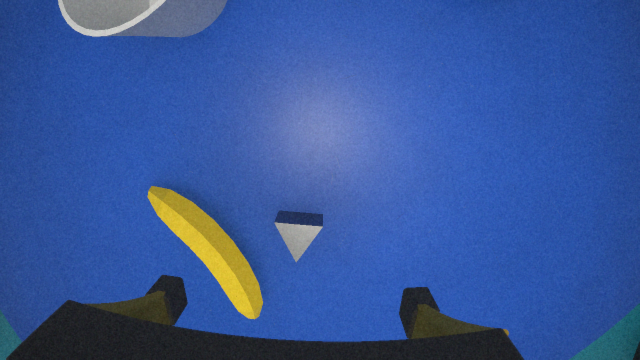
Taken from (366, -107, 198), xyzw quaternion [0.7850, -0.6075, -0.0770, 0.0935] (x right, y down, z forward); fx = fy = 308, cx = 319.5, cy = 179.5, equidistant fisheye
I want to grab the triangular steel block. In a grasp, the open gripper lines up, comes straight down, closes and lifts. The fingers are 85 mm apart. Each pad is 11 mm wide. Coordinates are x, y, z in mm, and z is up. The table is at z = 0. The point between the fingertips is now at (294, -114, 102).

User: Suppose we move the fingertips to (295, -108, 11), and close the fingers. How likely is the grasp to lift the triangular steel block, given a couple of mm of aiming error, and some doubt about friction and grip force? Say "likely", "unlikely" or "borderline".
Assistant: borderline
